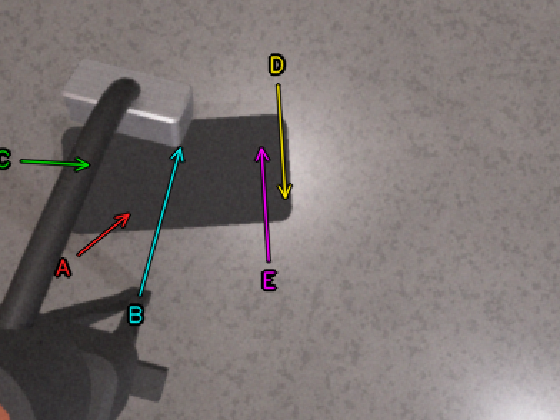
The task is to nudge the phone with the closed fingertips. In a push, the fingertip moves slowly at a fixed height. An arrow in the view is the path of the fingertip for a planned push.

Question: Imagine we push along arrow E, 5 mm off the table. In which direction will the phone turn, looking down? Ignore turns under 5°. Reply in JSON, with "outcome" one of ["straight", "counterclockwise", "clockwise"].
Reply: {"outcome": "counterclockwise"}
